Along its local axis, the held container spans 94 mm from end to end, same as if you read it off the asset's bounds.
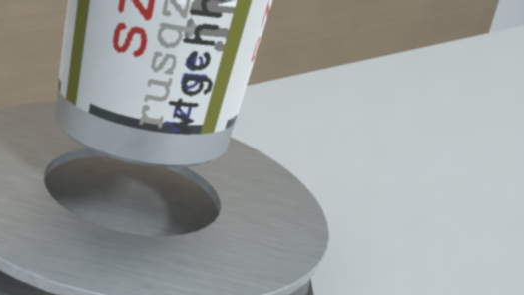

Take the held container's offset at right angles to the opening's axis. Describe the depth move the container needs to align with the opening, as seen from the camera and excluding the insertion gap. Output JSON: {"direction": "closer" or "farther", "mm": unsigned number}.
{"direction": "closer", "mm": 5.8}
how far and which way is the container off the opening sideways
1.4 mm left
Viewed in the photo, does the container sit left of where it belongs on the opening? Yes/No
Yes
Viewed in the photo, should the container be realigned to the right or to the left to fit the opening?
Right
